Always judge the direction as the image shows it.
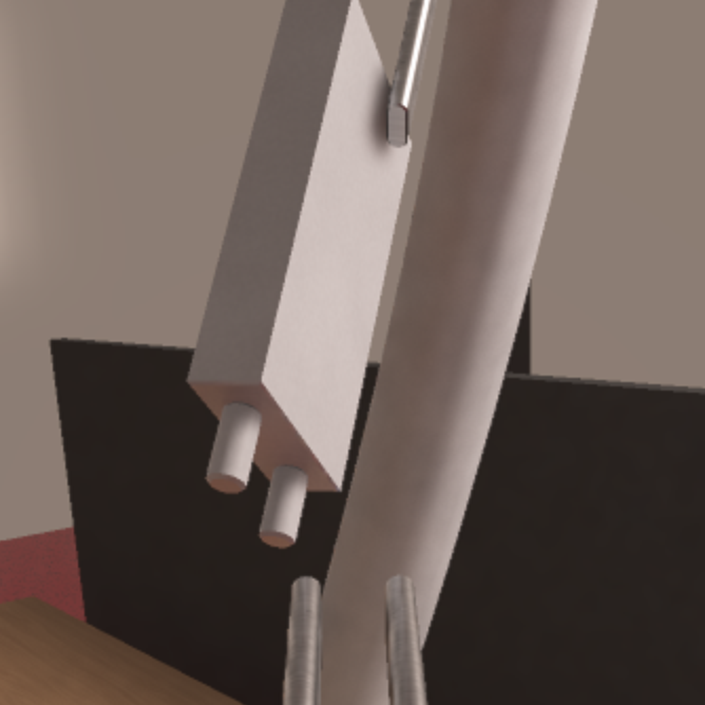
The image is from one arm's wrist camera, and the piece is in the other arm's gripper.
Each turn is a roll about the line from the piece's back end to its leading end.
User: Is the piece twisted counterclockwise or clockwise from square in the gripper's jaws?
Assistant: counterclockwise
